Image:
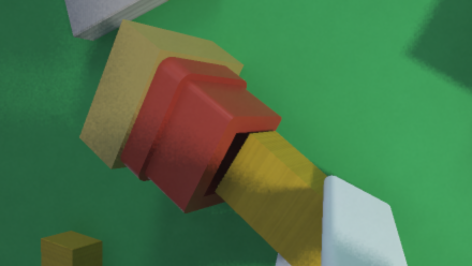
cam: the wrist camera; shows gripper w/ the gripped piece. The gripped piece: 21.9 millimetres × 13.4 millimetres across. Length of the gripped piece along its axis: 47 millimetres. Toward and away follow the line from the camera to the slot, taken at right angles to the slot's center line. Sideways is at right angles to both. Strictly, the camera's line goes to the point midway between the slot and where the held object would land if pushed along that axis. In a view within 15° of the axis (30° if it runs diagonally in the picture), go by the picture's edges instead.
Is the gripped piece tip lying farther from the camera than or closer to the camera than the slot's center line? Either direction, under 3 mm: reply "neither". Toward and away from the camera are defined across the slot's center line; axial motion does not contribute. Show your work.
Leading end at (245, 159), slot at (235, 163)
Gap along the axis ≈ 1.0 mm
Pushed straight in, it lands at (242, 158)
Its miss has a component of 2.1 px farther from the camera
Scale that way ≈ 1.51 px/mm
Offset = 2.1 / 1.51 = 1.4 mm
Answer: neither
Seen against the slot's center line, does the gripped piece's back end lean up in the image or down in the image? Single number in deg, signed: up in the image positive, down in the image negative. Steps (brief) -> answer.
Leading end at (245, 159)
30 mm back along its center line: (317, 226)
If it were straight, that would be at (318, 222)
The difference has a component of 3.6 px down in the image
At about 3.55 px/mm, that's 3.6 / 3.55 = 1.0 mm
Its back end leans asin(1.0 / 30) = 2° that way, so its leading end points up in the image
Answer: -2
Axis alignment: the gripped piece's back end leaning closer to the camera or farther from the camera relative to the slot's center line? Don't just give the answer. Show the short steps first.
Leading end at (245, 159)
30 mm back along its center line: (317, 226)
If it were straight, that would be at (318, 222)
The difference has a component of 1.3 px farther from the camera
At about 0.75 px/mm, that's 1.3 / 0.75 = 1.7 mm
Its back end leans asin(1.7 / 30) = 3° that way, so its leading end points closer to the camera
Answer: Farther
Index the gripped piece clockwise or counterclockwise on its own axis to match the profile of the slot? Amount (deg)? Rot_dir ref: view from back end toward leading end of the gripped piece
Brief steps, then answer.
Across its leading end, its midline runs from (228, 186) to (262, 131)
Matched to the slot, that would run from (228, 186) to (262, 131)
So it's rolled about 0°
Answer: 0 deg
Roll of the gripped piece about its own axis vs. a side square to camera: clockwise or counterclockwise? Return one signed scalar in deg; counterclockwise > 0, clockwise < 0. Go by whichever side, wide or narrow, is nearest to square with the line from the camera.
29
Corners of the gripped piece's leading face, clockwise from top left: (249, 132), (274, 130), (241, 182), (214, 190)
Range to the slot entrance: 12.2 cm
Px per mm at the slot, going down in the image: 3.4
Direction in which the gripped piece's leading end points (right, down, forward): [-0.74, -0.63, 0.23]
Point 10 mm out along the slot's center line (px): (258, 183)
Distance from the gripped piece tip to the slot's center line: 3.0 mm
